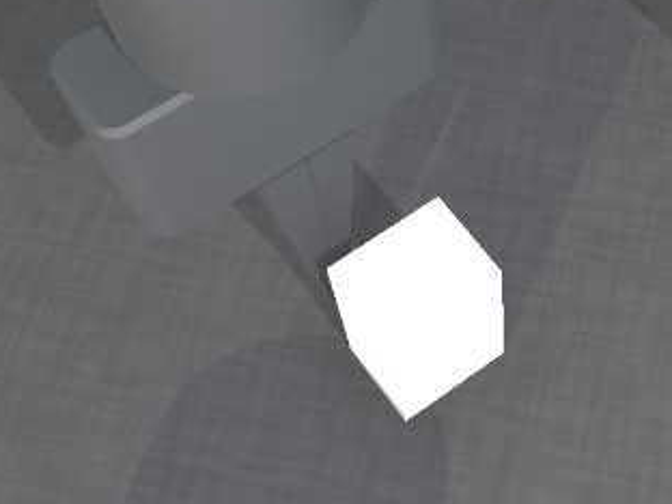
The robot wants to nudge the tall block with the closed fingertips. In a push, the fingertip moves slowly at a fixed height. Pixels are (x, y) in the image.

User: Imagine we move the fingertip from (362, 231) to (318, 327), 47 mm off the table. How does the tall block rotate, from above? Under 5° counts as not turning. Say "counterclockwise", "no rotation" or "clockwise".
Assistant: counterclockwise

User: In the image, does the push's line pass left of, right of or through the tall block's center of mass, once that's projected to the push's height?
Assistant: Left of it

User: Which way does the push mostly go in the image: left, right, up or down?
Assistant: down
